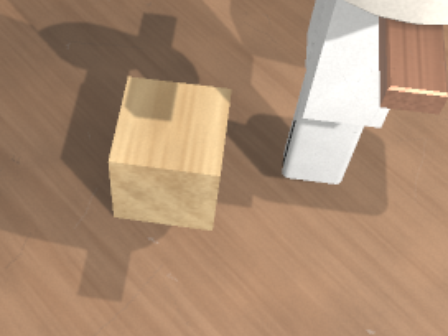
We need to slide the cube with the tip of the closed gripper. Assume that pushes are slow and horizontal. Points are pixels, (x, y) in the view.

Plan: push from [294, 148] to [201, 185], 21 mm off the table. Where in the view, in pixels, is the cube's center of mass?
[171, 155]

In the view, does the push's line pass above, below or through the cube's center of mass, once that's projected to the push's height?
Below it

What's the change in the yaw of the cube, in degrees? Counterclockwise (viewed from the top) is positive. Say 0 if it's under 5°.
-28
